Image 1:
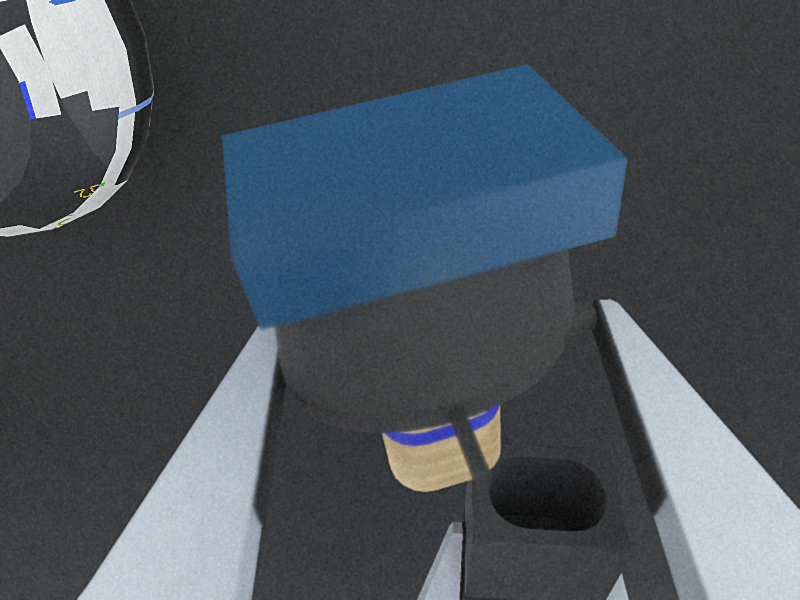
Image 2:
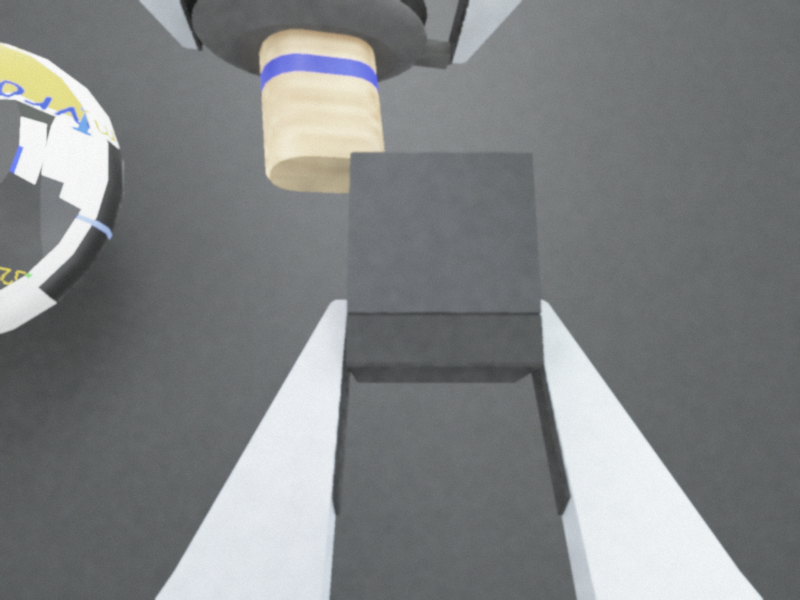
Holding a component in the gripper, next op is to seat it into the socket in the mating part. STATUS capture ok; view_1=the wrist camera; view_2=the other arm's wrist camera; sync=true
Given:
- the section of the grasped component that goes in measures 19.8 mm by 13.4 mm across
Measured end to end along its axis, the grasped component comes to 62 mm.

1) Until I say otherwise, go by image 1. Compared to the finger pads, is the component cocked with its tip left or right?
Right
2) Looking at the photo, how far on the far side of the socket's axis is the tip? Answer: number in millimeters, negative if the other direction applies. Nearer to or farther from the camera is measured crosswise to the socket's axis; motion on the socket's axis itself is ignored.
1
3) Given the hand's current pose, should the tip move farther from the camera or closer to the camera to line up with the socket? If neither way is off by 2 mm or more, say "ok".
ok
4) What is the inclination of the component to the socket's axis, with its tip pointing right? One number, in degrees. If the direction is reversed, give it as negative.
6
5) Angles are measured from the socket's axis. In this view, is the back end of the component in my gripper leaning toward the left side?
Yes
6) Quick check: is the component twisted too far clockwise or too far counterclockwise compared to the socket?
counterclockwise
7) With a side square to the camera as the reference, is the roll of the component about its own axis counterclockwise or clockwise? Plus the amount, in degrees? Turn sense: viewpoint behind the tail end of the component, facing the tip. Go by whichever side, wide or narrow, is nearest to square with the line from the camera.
11° counterclockwise
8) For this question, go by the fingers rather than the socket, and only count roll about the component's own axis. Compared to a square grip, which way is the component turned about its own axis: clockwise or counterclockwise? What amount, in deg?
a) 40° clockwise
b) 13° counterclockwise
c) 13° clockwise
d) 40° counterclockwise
b
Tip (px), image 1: [444, 453]
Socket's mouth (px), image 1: [546, 492]
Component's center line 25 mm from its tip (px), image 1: [432, 362]
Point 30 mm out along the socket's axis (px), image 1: [578, 386]
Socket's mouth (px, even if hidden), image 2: [437, 180]
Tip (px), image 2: [327, 175]
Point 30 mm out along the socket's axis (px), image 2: [434, 17]
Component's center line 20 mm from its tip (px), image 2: [318, 70]
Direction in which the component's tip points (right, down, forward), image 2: [0.10, 0.96, -0.25]
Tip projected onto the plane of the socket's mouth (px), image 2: [326, 193]
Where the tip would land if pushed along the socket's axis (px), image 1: [444, 462]
